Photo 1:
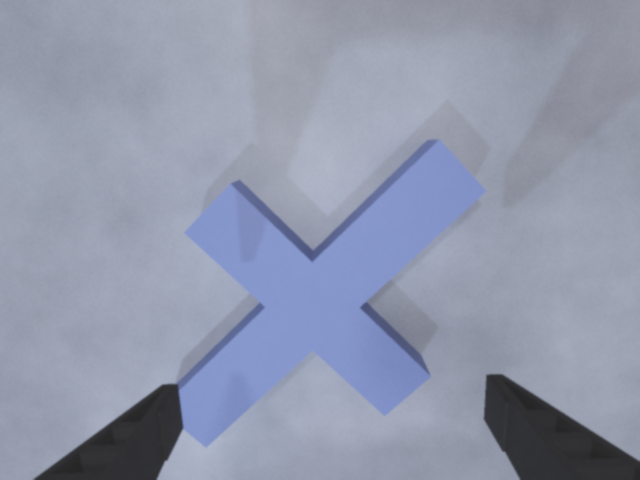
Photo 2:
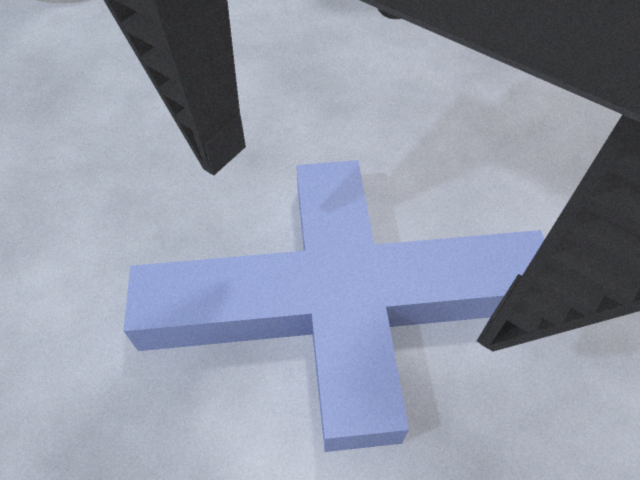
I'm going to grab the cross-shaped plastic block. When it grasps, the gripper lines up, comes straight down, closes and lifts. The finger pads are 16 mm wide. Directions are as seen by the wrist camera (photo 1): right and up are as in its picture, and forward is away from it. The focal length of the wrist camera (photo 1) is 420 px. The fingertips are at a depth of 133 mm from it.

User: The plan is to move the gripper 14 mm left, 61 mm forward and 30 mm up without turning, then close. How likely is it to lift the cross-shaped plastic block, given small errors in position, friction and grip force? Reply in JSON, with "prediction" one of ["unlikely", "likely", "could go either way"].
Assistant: {"prediction": "likely"}
